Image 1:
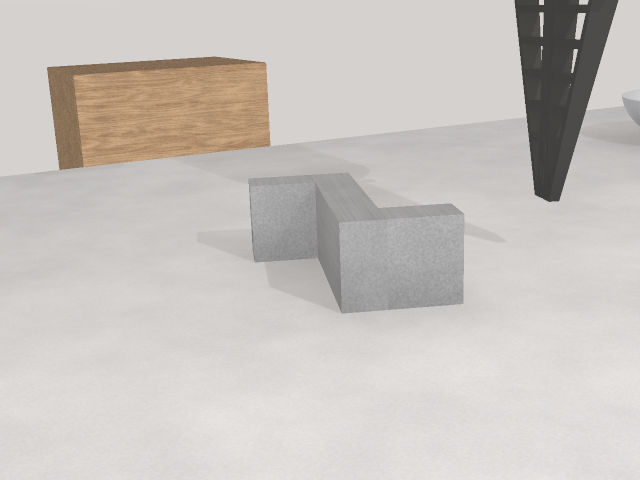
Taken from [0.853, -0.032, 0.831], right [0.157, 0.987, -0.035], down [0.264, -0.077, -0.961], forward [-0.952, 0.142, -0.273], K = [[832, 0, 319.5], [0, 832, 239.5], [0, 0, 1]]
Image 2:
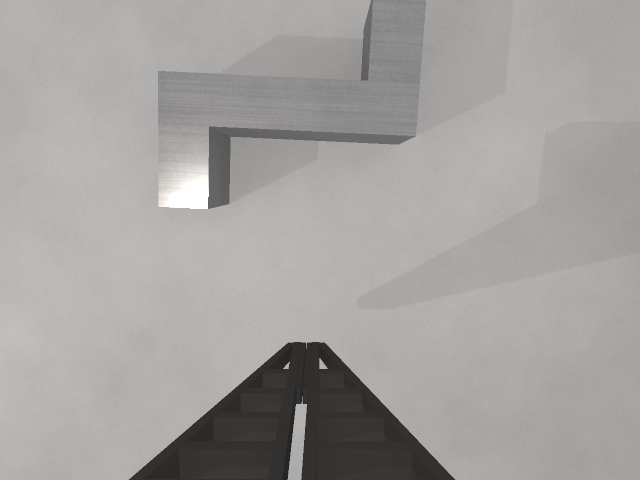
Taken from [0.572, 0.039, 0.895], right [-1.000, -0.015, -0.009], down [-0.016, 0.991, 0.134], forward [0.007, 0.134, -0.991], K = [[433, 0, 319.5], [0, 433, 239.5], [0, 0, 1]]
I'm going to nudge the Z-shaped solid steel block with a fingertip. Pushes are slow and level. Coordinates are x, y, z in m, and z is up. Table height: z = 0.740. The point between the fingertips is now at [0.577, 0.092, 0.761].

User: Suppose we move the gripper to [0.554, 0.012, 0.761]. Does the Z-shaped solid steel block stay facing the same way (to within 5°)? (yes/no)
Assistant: no

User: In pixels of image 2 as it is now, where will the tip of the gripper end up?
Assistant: [386, 91]

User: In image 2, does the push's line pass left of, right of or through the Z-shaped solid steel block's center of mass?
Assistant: Right of it
